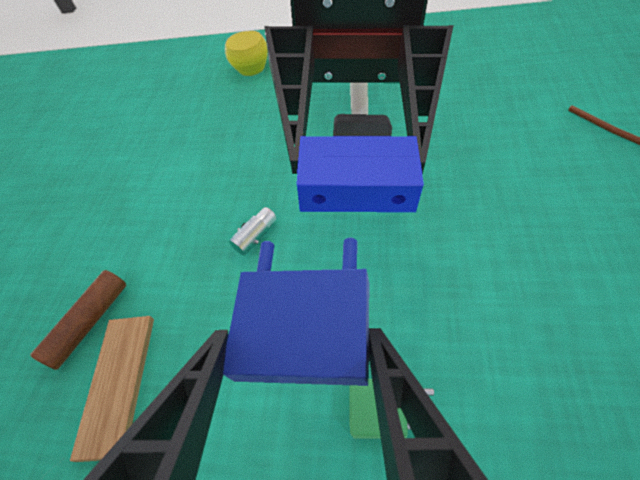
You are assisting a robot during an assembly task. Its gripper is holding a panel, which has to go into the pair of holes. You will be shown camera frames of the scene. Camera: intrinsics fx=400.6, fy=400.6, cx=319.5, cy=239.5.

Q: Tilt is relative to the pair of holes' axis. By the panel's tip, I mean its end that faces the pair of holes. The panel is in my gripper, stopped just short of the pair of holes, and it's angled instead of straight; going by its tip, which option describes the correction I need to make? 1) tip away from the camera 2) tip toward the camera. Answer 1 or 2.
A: 1
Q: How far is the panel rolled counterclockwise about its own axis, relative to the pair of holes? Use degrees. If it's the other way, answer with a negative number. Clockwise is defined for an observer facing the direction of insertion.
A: 9
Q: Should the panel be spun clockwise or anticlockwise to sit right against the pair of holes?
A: clockwise
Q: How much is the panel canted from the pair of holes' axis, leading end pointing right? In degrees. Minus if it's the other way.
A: 2
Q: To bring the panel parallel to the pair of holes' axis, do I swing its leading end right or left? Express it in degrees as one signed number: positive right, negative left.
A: -2
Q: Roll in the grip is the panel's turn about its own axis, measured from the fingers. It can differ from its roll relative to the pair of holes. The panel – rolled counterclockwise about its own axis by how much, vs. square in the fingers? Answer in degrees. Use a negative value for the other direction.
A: 10
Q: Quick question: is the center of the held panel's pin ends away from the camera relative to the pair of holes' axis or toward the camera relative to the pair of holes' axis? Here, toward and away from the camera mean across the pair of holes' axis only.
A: away
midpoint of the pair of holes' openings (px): (358, 199)
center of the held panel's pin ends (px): (308, 242)
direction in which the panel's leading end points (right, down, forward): [0.07, -0.85, 0.52]
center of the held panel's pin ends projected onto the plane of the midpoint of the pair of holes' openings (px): (310, 201)
